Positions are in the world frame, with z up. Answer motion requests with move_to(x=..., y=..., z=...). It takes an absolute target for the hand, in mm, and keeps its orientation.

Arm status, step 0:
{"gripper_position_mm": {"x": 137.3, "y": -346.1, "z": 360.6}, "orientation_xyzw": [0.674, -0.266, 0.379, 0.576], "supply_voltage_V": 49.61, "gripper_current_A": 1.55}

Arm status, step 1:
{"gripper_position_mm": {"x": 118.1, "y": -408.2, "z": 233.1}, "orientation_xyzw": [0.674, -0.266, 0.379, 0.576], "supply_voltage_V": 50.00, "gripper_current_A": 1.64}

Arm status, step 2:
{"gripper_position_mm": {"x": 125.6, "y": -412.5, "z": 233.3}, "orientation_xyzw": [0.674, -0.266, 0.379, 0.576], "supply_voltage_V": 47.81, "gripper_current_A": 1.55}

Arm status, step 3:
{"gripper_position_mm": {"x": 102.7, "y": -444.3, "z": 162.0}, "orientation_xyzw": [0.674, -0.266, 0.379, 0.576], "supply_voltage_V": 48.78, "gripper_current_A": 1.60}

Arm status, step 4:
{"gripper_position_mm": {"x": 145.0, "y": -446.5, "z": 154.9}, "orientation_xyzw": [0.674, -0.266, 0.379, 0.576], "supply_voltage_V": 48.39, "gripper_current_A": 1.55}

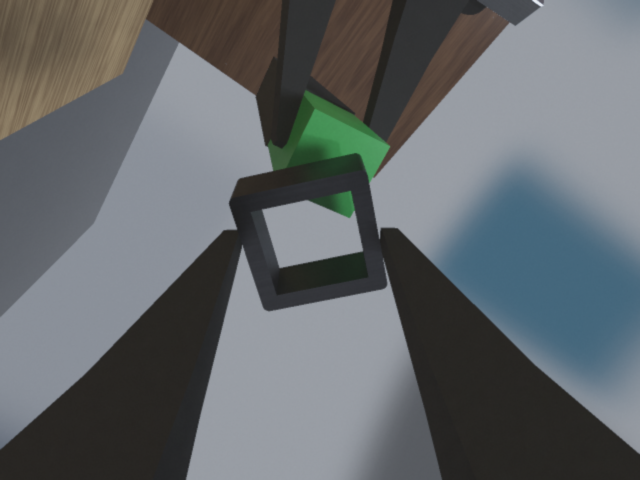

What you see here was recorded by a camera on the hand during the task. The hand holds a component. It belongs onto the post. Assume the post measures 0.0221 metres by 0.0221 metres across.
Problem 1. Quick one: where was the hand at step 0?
{"x": 137.3, "y": -346.1, "z": 360.6}
